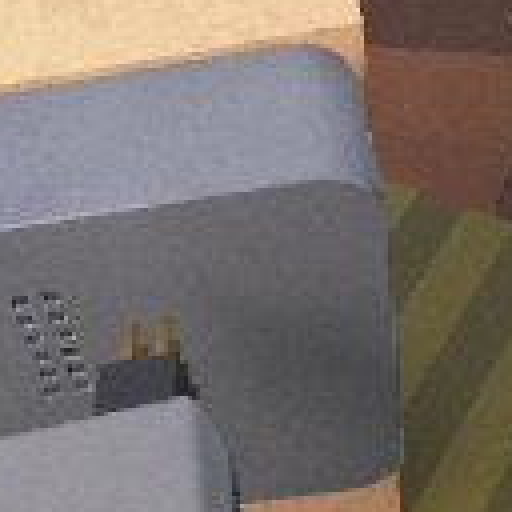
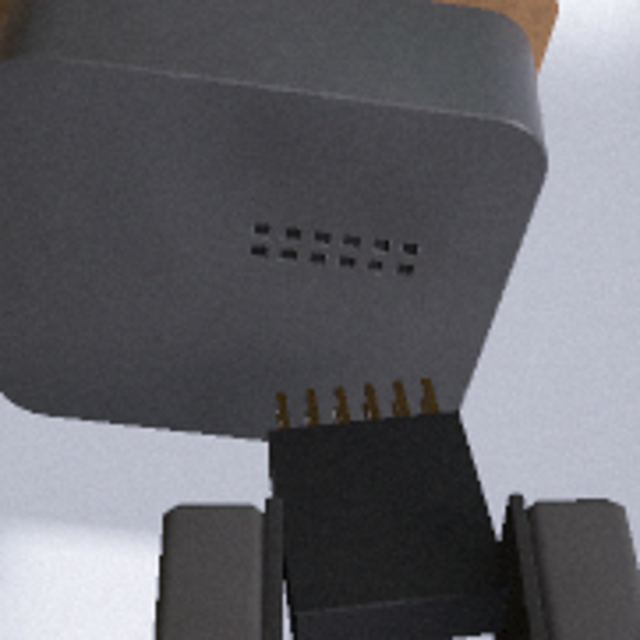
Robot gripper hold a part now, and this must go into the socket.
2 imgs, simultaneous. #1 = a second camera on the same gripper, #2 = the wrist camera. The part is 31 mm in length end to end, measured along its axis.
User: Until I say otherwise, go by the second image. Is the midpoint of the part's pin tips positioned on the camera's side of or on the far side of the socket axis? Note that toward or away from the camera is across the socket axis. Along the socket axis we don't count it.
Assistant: Far side
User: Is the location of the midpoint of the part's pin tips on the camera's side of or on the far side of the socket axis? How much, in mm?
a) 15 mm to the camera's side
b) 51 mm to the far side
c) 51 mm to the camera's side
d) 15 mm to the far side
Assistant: d
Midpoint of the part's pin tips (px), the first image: (173, 379)
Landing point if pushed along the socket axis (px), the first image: (166, 303)
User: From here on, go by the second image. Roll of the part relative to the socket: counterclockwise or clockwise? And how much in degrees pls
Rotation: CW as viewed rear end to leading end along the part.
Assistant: 8.1° counterclockwise
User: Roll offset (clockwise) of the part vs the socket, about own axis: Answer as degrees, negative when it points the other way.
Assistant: -8.1
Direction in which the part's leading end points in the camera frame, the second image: [-0.13, -0.64, 0.76]
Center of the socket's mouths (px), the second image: (333, 251)
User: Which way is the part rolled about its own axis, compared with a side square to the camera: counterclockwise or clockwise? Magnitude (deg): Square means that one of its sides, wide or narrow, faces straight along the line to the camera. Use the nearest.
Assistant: 9.4° clockwise
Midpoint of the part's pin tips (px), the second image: (353, 398)
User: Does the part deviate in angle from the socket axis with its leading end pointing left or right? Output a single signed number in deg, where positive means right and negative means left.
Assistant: -9.8
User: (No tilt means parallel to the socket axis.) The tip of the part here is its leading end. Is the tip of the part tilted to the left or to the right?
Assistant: The tip is tilted to the left.
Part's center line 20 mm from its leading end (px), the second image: (382, 534)
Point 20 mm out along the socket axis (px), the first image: (56, 500)
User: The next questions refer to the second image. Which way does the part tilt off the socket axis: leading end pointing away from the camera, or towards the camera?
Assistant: Away
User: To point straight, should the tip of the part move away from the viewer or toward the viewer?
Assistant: toward
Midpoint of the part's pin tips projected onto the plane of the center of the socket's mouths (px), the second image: (354, 333)
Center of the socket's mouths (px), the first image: (53, 346)
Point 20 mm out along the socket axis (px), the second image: (329, 383)
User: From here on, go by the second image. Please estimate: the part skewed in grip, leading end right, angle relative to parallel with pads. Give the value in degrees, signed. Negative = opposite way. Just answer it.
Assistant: -6.8
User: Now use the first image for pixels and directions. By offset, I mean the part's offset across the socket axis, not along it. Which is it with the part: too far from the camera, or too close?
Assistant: Too close to the camera, 7 mm.
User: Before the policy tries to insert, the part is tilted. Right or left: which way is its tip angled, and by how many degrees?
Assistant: Right, 6.7 degrees
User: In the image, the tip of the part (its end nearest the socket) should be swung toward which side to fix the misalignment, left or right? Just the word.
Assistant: left
